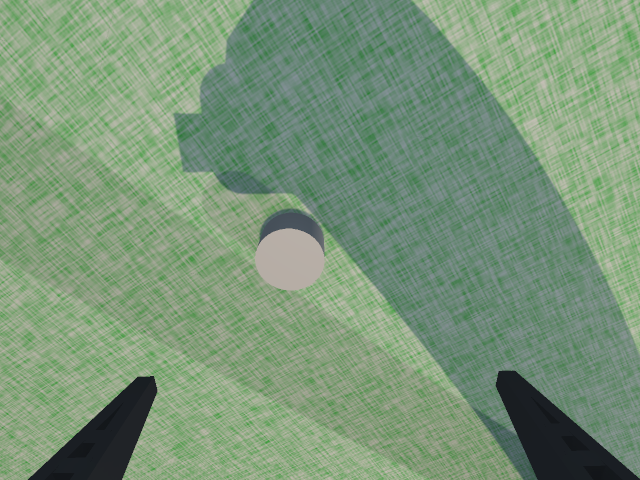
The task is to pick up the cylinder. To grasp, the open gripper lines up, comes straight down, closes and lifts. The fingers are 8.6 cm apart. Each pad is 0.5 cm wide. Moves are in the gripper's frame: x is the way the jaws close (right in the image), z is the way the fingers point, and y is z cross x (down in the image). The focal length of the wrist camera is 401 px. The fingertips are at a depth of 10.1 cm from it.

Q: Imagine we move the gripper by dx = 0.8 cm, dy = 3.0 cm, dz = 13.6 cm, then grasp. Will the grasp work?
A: No.
